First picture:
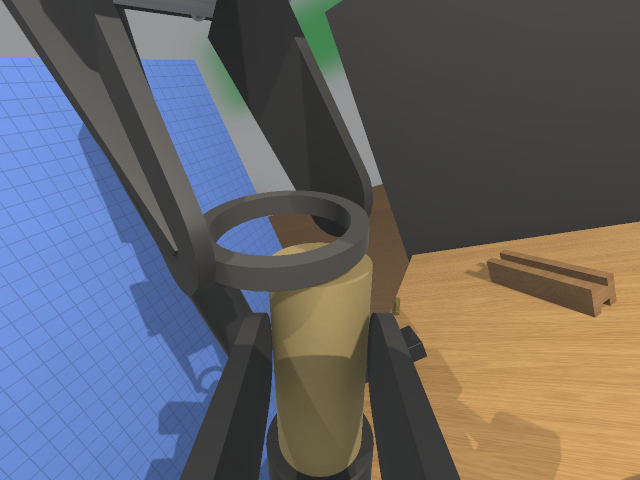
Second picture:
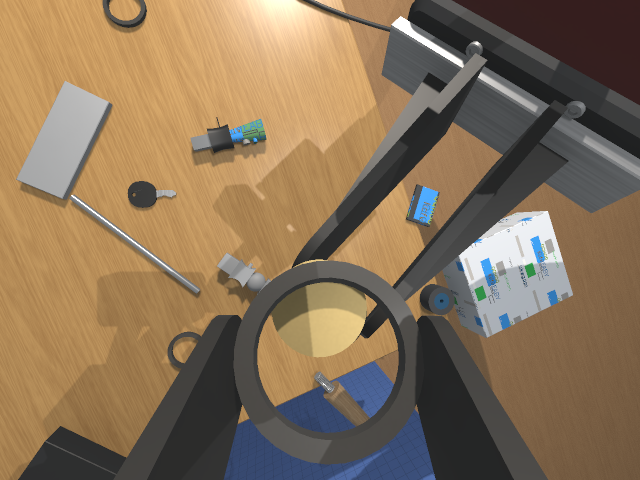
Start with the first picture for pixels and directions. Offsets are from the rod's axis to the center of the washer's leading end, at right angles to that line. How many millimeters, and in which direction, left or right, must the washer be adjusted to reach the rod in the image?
8 mm, right
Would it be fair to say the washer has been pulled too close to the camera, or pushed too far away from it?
pushed
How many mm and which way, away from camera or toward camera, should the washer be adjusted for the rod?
6 mm toward the camera.
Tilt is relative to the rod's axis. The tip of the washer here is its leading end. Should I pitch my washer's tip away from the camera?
No.
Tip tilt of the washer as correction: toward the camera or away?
As correction, the tip should be tilted 7.4° toward the camera.
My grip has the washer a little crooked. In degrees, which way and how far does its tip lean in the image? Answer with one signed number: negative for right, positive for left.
-2.1°
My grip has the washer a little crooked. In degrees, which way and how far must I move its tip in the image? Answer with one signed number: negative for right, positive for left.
2.1°
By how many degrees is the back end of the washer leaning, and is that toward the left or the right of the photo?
2.1°, toward the left.
